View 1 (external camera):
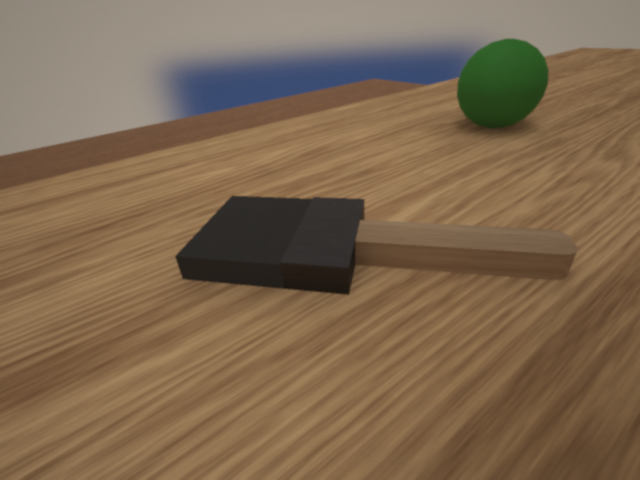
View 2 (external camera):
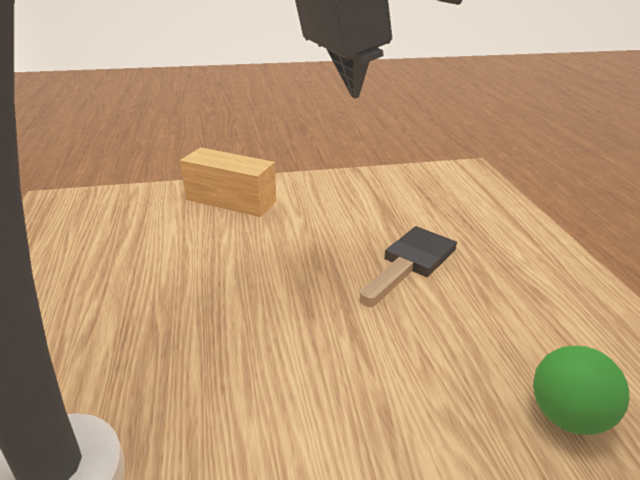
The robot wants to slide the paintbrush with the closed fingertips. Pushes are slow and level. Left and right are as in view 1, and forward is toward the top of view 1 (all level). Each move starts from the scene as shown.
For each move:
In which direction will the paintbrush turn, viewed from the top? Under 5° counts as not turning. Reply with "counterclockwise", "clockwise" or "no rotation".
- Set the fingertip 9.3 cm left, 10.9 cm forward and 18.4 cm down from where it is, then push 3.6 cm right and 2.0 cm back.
no rotation
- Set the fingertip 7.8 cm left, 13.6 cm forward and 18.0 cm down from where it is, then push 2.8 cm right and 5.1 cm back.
counterclockwise
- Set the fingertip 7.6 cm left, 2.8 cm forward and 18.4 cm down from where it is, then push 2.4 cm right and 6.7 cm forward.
clockwise
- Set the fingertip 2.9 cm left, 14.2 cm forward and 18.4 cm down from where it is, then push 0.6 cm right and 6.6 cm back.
no rotation
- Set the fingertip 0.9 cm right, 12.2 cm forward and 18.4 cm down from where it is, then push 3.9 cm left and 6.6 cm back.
no rotation
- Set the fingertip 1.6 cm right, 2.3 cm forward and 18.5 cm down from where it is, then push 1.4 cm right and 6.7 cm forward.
counterclockwise
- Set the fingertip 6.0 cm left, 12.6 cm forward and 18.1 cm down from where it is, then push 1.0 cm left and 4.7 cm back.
counterclockwise
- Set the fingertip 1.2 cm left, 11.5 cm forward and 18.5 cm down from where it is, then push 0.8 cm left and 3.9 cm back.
no rotation
